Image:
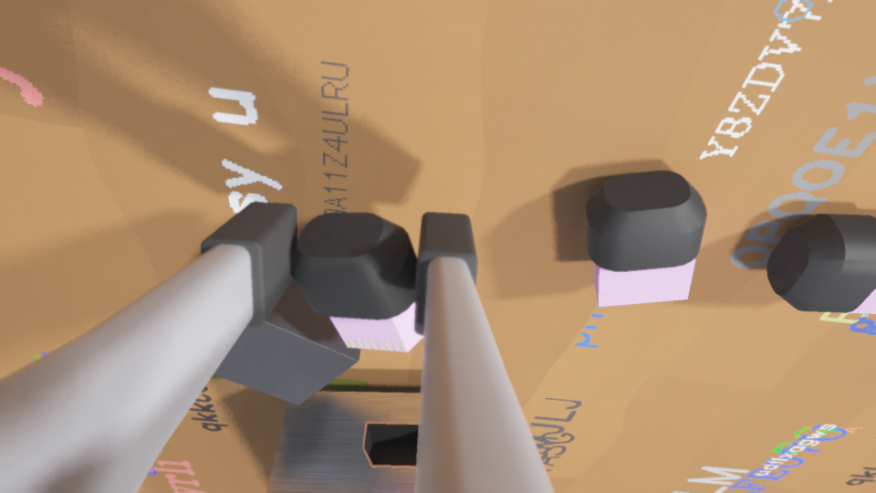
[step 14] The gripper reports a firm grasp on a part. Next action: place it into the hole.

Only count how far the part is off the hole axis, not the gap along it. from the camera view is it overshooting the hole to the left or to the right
to the right

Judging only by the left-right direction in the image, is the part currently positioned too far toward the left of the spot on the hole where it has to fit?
No

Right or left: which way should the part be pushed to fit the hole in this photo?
It should be pushed to the left.

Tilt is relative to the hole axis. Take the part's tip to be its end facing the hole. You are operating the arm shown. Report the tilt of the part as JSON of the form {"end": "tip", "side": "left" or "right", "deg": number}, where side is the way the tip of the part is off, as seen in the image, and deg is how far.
{"end": "tip", "side": "right", "deg": 11}

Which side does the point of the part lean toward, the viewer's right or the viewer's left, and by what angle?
The viewer's right, 11°

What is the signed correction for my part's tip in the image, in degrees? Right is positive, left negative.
-11°

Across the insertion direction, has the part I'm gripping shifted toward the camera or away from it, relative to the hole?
It has shifted away from the camera.

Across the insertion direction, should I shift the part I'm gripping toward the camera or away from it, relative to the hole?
I should shift it toward the camera.

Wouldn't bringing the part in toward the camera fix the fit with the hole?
Yes

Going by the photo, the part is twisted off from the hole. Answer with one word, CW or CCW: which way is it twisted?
CW

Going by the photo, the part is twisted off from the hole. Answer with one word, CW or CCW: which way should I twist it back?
CCW
